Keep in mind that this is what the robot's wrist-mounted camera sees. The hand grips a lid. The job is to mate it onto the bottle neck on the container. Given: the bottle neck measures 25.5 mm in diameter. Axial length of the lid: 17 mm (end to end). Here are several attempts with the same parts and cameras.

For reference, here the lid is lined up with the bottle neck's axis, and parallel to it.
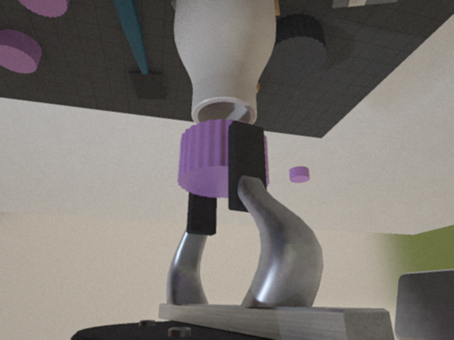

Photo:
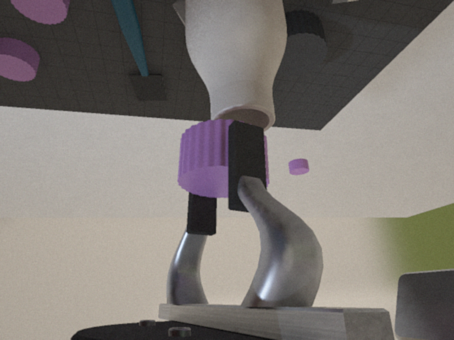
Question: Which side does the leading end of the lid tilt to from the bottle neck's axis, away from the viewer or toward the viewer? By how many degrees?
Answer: 1 degree away
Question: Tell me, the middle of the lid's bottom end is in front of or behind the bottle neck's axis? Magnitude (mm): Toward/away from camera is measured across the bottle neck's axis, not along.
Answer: 3.2 mm in front
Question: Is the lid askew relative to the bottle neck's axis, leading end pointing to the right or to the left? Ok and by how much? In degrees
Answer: 3 degrees right
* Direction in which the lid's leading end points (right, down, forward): [0.00, -0.91, 0.42]

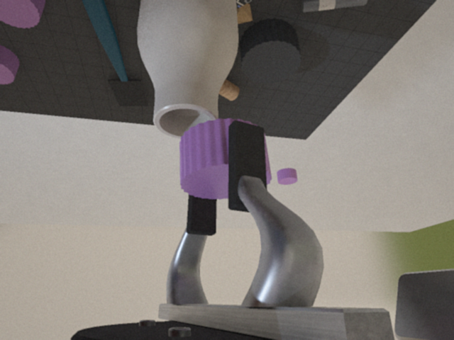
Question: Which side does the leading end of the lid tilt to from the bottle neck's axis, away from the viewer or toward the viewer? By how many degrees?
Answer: 1 degree away
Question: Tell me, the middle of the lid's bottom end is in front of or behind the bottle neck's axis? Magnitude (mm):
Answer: 3.3 mm in front
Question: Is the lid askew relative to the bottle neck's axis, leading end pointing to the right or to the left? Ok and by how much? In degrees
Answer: 3 degrees left
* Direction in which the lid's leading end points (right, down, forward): [-0.09, -0.89, 0.44]

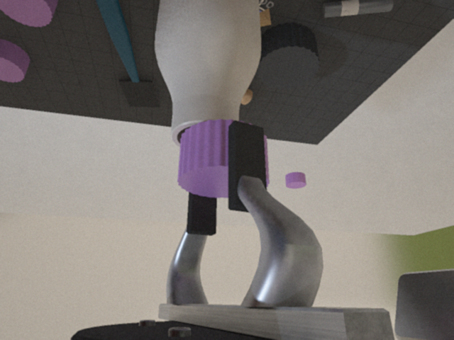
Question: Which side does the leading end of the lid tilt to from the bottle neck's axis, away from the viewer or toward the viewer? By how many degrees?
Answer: 0 degrees
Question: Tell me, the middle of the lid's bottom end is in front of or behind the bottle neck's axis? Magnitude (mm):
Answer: 0.4 mm behind
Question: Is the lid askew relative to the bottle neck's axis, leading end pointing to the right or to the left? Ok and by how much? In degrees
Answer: 0 degrees
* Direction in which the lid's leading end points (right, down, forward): [0.00, -0.91, 0.42]

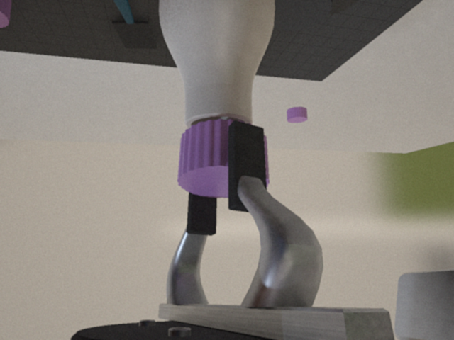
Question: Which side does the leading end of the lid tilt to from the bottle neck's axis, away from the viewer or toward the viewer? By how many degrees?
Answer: 15 degrees away
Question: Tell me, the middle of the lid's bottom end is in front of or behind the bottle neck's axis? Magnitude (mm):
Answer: 0.9 mm behind
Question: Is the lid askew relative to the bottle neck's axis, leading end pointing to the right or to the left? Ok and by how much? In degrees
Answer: 1 degree right
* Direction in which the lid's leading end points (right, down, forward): [0.00, -0.91, 0.42]

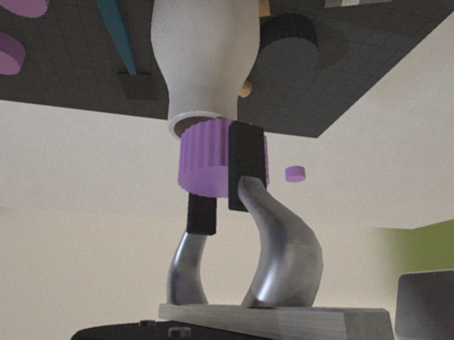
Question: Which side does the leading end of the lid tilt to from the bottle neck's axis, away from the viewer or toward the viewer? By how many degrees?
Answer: 1 degree away
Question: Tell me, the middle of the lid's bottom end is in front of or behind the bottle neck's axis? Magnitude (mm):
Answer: 3.5 mm behind
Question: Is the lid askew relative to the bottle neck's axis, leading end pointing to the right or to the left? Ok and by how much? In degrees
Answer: 0 degrees
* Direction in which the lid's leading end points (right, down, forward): [0.00, -0.91, 0.42]
